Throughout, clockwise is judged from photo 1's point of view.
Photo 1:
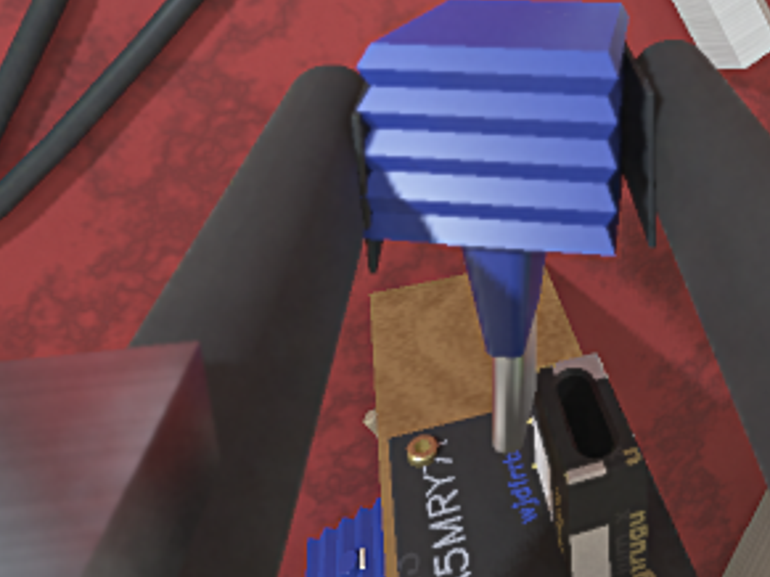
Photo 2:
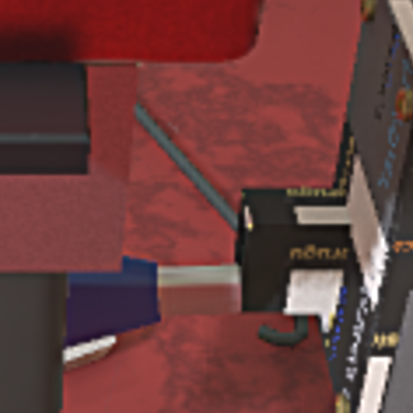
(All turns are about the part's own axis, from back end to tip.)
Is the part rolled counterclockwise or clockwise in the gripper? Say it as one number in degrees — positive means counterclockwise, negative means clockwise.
-12
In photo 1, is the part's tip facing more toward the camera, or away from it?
away
